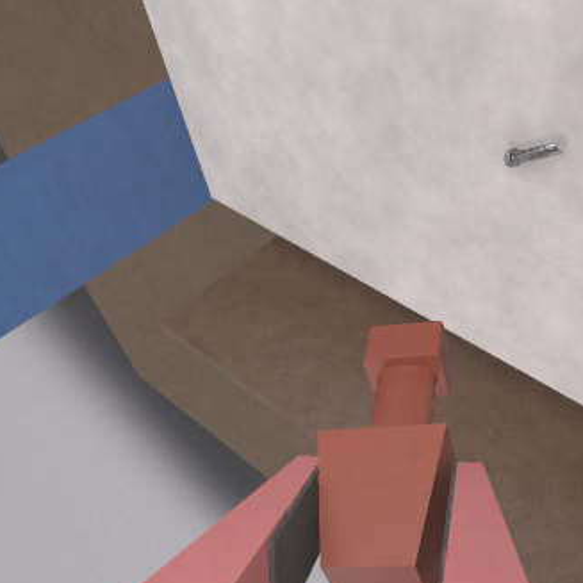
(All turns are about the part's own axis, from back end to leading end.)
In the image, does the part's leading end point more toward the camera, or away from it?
Away

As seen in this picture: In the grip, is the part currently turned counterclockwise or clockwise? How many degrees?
Counterclockwise, 8°

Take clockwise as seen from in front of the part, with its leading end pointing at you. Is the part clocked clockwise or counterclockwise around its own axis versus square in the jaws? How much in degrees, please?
Clockwise, 8°

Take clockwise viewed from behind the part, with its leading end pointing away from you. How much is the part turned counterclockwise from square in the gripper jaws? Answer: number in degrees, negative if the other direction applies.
8

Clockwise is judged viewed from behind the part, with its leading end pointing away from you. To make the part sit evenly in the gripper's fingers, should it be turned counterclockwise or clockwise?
Clockwise
